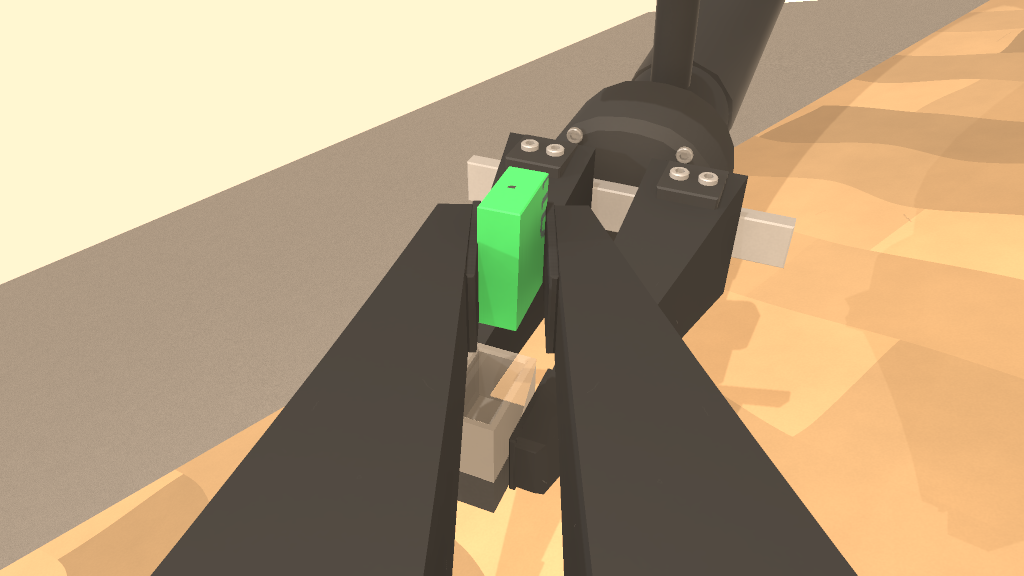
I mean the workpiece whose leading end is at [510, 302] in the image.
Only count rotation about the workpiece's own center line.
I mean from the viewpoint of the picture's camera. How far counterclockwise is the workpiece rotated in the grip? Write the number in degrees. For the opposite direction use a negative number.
-18.3
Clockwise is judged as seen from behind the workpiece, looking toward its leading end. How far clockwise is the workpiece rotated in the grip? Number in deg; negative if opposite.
+18.3
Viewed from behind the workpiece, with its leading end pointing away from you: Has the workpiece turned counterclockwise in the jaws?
No
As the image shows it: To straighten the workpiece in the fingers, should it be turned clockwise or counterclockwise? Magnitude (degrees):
Counterclockwise, 18.3 deg
